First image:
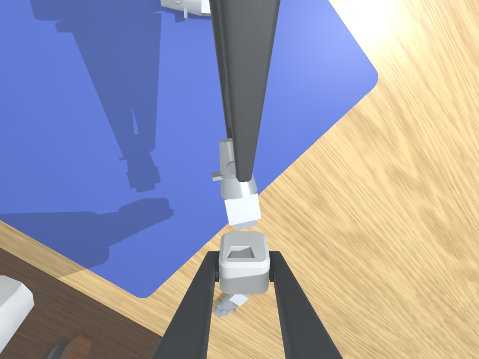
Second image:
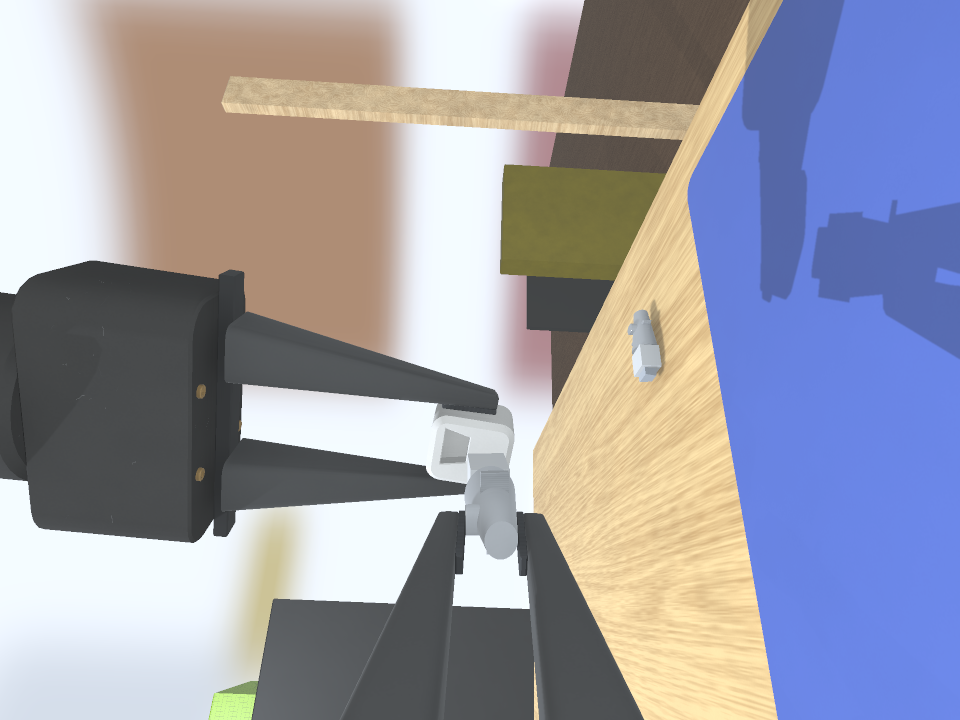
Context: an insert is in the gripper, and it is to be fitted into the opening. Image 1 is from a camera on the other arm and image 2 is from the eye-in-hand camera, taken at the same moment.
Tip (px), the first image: (244, 224)
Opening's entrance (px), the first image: (240, 251)
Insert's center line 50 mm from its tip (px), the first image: (230, 144)
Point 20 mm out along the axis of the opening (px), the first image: (240, 222)
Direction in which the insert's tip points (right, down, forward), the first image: [0.16, 0.93, 0.33]
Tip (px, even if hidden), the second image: (484, 472)
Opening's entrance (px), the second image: (455, 448)
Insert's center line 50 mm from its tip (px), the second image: (500, 535)
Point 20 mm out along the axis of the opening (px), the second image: (452, 474)
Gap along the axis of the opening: 10.7 mm
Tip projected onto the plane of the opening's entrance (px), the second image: (484, 458)
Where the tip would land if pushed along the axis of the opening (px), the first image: (244, 239)

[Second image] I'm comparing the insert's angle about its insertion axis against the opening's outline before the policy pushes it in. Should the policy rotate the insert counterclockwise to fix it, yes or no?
No.

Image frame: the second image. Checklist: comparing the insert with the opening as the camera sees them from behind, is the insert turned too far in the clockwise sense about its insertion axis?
No

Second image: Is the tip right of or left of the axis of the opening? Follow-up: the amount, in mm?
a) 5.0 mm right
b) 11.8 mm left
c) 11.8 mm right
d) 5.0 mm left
c

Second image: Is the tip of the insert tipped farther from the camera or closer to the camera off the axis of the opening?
Farther

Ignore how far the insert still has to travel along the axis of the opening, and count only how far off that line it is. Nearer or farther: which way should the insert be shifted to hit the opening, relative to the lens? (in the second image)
Nearer

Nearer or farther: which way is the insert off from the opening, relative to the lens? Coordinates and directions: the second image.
Farther

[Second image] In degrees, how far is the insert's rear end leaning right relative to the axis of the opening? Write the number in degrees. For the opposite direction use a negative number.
+5

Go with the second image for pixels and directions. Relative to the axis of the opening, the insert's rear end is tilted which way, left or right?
Right

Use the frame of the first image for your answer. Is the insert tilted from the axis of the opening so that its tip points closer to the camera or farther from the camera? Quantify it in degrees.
Closer, 4°
